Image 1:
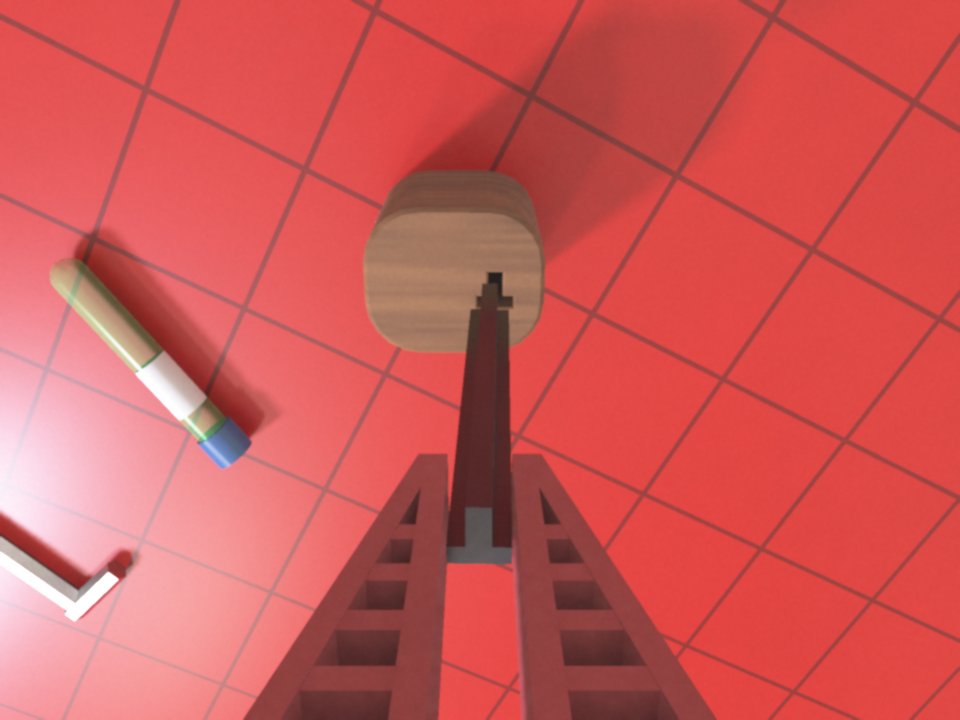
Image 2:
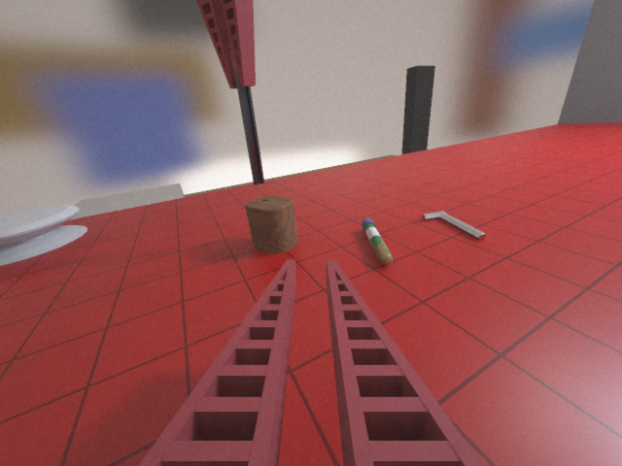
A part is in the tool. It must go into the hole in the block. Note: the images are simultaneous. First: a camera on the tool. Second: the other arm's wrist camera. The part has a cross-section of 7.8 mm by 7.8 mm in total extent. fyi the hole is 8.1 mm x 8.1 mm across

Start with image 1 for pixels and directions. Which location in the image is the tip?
(489, 302)
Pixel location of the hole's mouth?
(495, 290)
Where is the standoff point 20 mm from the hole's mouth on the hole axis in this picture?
(497, 322)
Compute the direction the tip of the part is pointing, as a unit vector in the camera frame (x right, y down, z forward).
[0.03, -0.40, 0.92]
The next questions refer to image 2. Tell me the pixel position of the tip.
(258, 183)
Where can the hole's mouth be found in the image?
(262, 200)
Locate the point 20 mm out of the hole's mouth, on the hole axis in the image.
(258, 178)
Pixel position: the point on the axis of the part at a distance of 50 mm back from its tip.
(247, 119)
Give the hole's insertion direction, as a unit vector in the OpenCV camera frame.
[0.09, 0.90, 0.42]
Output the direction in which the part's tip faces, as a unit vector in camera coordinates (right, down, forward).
[0.07, 0.90, 0.43]
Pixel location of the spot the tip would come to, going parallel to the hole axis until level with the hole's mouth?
(261, 201)
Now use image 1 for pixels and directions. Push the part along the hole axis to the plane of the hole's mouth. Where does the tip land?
(489, 277)
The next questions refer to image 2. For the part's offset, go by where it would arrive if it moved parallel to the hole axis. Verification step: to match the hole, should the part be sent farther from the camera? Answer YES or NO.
YES
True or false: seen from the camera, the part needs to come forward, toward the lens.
False
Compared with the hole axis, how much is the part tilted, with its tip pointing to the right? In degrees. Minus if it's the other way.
-1
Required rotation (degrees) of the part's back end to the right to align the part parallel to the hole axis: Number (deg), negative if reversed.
-1
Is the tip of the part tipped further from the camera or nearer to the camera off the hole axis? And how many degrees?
Further, 1 degree
